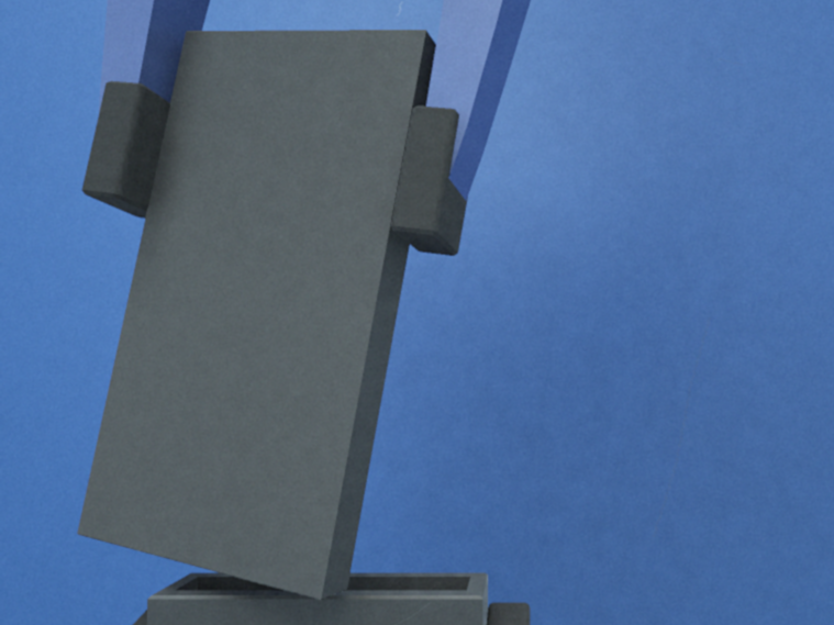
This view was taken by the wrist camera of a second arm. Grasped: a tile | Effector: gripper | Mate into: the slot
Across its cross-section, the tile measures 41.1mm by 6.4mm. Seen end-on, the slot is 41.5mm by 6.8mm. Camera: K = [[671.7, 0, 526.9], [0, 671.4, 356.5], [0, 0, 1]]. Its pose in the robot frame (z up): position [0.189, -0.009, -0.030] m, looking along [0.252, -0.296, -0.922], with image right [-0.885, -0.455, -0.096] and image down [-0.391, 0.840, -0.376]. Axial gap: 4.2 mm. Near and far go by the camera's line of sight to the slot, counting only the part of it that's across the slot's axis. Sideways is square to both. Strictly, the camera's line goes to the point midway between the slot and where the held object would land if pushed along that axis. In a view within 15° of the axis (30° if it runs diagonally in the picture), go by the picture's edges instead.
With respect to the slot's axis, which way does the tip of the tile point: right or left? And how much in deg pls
10° left
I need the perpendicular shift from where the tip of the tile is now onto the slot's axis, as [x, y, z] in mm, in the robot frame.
[-13.0, -8.2, -5.2]
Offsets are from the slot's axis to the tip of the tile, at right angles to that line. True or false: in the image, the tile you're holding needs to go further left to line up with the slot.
False
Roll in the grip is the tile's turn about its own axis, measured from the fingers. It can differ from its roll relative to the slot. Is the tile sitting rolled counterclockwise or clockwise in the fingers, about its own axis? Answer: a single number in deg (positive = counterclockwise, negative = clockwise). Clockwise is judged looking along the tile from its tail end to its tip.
-6
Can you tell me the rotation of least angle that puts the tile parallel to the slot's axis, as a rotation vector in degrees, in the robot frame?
[-5, 1, 8]
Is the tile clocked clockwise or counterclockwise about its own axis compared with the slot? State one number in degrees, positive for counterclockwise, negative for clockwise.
-16
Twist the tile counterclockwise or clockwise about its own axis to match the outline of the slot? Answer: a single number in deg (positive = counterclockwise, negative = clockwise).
16
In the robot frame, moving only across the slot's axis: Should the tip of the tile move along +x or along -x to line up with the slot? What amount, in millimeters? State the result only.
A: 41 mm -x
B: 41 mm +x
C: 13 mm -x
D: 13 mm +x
C
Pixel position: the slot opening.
[327, 583]
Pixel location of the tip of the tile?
[208, 561]
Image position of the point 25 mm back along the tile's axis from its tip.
[242, 387]
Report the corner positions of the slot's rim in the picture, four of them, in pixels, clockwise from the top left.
[174, 590], [198, 576], [470, 576], [466, 590]
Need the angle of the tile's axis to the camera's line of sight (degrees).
75
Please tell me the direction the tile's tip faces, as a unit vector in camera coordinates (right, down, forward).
[-0.16, 0.98, -0.08]
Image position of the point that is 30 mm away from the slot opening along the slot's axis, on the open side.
[329, 379]
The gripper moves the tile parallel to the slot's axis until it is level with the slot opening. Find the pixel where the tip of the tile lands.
[207, 591]
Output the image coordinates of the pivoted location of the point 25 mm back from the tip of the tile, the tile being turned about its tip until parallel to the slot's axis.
[211, 385]
